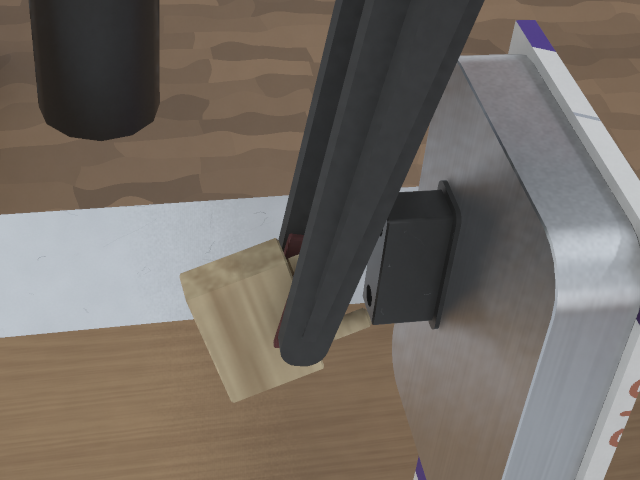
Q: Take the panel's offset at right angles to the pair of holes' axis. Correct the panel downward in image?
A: No
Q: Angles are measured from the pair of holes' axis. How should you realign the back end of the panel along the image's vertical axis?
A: Tilt it up
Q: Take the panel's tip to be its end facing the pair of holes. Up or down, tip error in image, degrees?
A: Up 17°
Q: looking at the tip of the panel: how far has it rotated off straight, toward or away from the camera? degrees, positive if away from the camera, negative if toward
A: -8°
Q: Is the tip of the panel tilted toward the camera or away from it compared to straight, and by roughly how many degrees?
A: Toward the camera, 8°
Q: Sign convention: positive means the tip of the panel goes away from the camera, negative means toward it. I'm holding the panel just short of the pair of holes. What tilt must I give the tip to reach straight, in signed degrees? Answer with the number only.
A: 8
